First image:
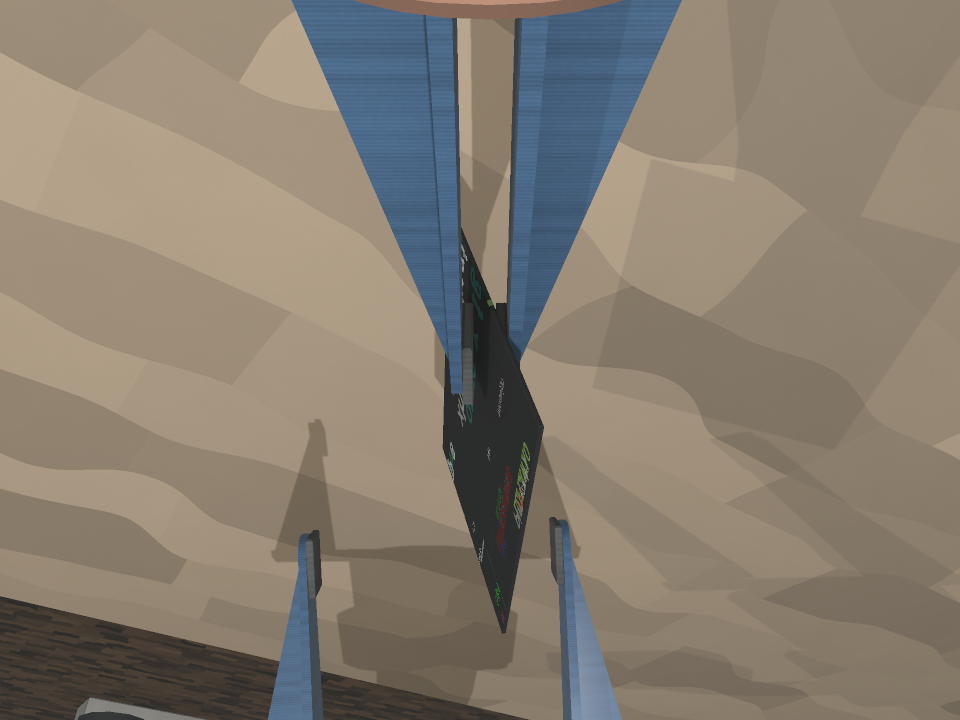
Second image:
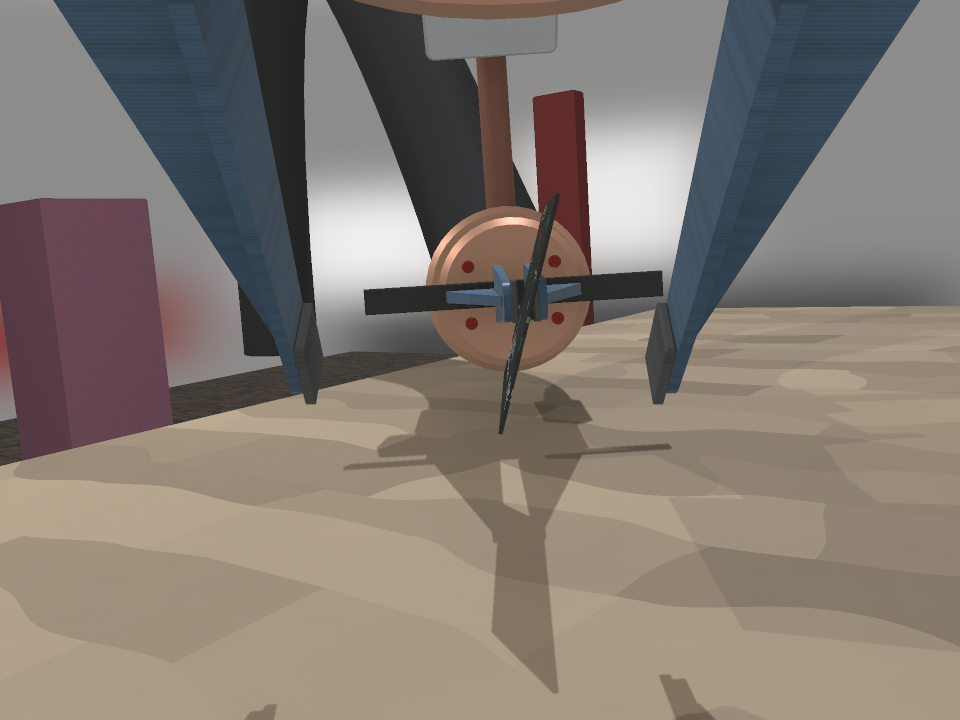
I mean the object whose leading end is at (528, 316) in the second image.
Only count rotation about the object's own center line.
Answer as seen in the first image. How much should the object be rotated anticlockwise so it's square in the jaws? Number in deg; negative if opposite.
-17

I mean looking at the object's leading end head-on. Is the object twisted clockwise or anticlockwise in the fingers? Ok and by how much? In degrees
Clockwise, 17°

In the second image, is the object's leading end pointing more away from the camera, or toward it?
Toward

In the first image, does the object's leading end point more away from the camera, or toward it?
Away
